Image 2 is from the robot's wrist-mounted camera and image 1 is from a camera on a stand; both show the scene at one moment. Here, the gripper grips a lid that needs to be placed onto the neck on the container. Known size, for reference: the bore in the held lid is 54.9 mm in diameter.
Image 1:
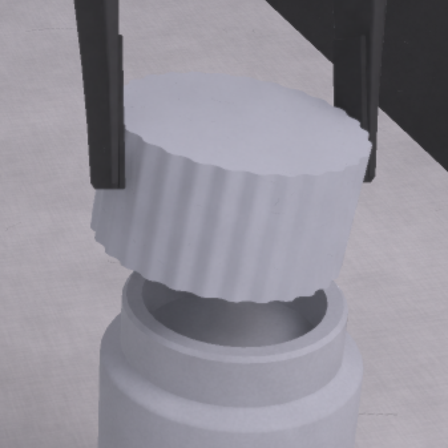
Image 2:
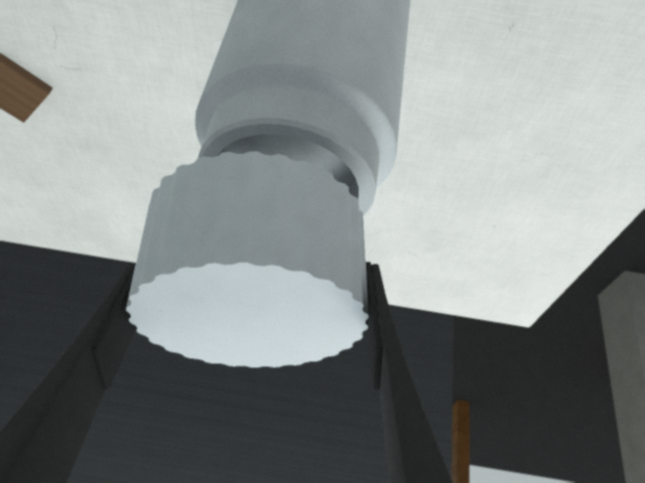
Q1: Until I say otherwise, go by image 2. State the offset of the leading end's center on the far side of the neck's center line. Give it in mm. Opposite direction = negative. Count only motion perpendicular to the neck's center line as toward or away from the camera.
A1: -0.8
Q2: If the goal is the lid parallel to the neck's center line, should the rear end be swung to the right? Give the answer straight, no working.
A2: no
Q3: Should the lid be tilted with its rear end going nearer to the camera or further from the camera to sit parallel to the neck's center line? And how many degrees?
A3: 2° further
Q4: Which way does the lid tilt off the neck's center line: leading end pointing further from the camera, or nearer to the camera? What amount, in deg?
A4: 2° further
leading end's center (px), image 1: (214, 239)
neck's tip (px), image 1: (233, 295)
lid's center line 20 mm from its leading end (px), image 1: (230, 163)
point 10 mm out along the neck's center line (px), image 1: (236, 260)
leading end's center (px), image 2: (257, 223)
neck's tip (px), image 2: (285, 187)
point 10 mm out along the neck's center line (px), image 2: (279, 213)
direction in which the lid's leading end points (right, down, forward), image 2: [0.00, -0.83, 0.55]
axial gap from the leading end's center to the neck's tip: 15.6 mm
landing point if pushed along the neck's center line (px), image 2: (268, 181)
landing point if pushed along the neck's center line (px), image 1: (211, 295)
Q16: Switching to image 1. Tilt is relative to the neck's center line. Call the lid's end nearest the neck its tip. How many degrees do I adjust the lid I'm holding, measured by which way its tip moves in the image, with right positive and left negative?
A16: 7°
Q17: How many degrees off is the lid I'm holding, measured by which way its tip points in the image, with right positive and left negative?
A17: -7°
